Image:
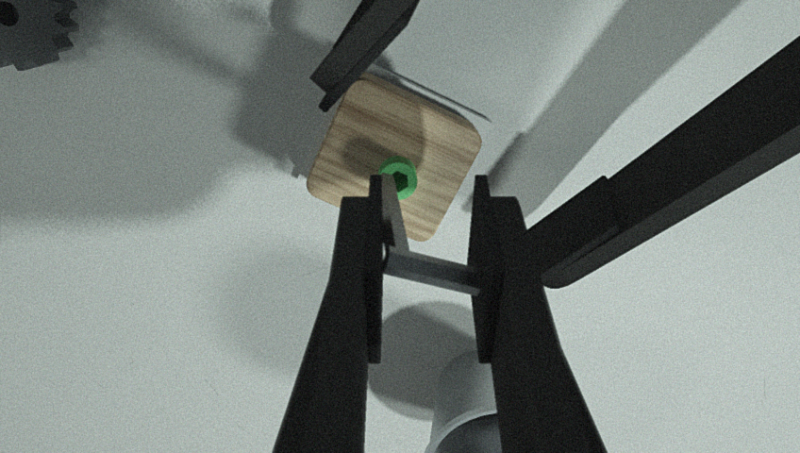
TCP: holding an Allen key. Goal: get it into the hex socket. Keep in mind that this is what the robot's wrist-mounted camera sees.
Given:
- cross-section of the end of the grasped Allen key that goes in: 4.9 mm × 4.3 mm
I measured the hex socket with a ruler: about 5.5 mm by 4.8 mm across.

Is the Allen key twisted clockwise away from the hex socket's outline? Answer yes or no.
No

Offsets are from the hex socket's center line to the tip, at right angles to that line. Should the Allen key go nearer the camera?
No

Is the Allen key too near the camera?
Yes

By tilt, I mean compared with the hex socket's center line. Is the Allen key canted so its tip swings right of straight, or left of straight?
Left

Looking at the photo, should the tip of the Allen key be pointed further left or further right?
It should be pointed further right.

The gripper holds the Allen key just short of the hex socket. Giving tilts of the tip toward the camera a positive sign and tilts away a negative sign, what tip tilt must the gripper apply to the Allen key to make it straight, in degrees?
-2°

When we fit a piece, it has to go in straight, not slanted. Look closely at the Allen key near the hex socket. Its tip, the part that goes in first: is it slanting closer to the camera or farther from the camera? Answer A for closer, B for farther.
A

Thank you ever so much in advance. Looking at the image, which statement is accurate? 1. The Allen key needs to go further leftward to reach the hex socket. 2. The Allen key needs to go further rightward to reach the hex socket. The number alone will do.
2

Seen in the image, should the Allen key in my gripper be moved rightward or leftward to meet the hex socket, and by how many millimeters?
Rightward, 3.0 mm
